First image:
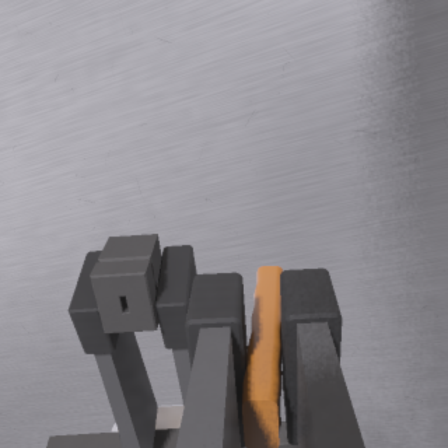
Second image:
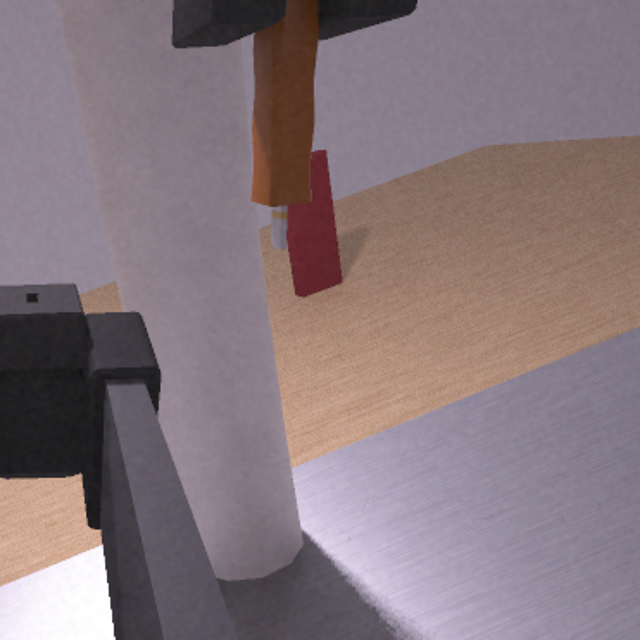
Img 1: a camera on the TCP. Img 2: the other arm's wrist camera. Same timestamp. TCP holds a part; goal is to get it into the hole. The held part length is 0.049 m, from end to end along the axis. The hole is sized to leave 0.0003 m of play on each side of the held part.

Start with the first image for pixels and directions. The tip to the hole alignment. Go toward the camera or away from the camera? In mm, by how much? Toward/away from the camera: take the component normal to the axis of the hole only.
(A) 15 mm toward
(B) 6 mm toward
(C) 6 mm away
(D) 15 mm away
D

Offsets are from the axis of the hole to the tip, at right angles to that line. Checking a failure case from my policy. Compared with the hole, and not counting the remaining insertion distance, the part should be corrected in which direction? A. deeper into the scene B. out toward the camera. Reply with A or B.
A

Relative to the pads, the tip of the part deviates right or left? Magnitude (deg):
right, 3.9°

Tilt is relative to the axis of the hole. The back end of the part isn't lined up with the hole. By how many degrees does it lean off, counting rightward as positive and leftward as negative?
-4.9°

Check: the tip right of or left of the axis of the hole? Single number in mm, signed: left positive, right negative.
-32

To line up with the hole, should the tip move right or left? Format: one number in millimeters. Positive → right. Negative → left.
-32
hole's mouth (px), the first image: (124, 304)
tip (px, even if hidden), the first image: (271, 275)
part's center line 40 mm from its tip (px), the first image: (263, 388)
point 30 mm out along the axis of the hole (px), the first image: (95, 386)
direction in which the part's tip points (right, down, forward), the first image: [0.05, -0.53, 0.85]
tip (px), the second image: (278, 247)
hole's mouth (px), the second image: (32, 298)
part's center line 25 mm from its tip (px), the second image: (284, 44)
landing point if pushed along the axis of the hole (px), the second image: (274, 276)
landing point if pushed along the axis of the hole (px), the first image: (270, 267)
